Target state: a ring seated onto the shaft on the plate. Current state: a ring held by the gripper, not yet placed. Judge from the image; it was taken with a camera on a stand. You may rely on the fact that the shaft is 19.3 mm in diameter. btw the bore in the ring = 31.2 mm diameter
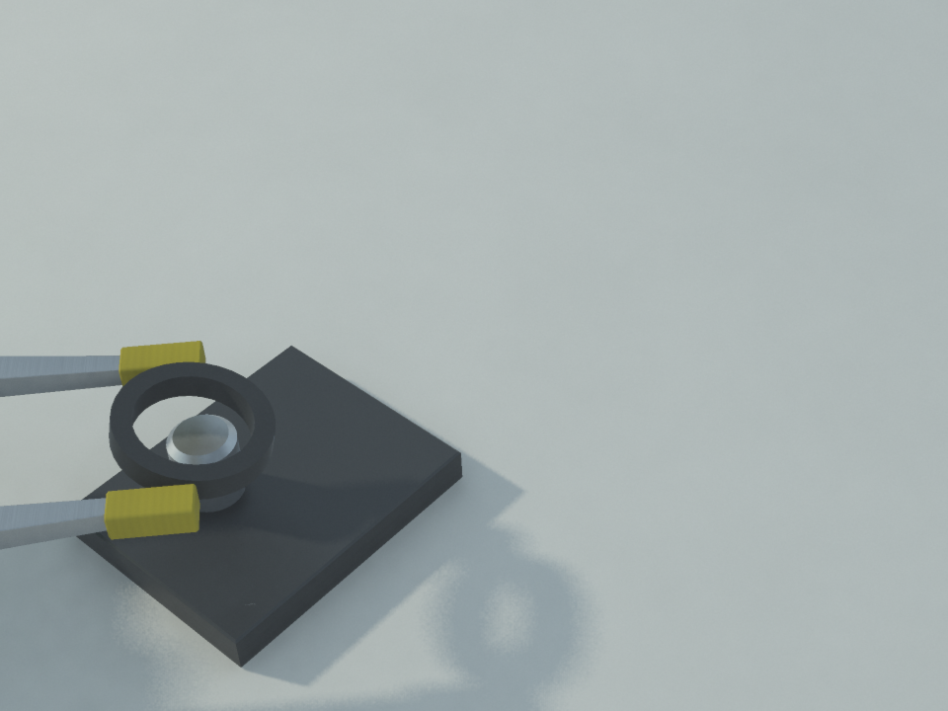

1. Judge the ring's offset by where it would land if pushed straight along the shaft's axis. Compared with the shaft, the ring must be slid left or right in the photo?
Right
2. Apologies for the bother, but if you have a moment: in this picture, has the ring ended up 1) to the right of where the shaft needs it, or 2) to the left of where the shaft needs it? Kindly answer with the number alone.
2
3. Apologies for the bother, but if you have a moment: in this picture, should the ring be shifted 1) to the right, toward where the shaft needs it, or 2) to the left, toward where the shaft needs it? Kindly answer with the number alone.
1
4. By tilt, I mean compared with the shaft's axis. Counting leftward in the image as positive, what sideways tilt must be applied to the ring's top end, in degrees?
12.3°
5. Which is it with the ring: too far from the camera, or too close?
Too close to the camera, 12.0 mm.
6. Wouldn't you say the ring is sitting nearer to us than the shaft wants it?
Yes
